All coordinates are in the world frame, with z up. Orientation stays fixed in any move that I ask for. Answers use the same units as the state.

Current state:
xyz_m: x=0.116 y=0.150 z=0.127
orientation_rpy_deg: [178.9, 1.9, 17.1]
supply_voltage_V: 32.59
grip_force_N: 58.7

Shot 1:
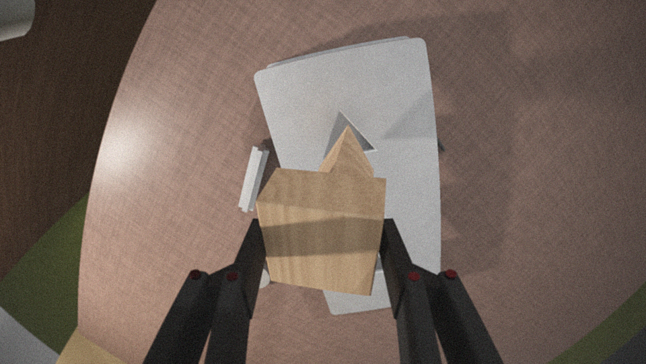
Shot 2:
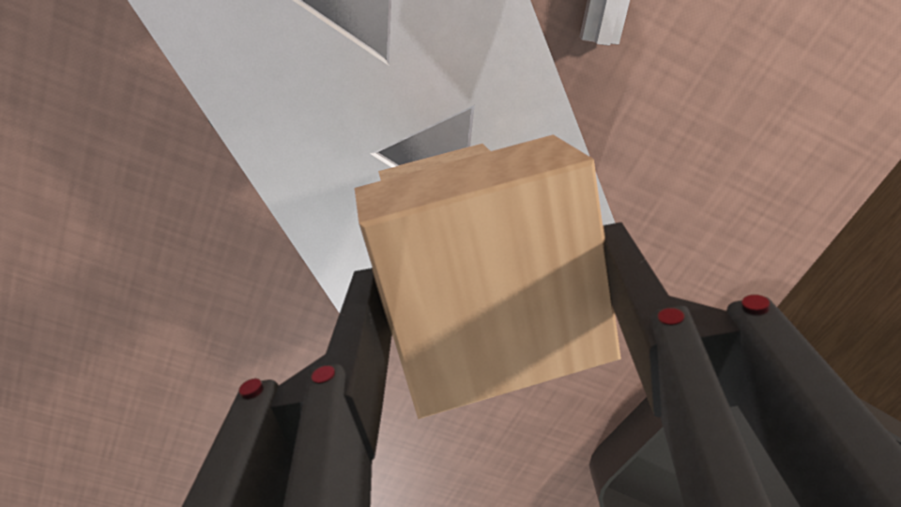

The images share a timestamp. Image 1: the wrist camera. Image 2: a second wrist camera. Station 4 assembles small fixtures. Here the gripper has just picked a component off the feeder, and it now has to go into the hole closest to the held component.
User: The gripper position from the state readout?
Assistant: x=0.116 y=0.150 z=0.127
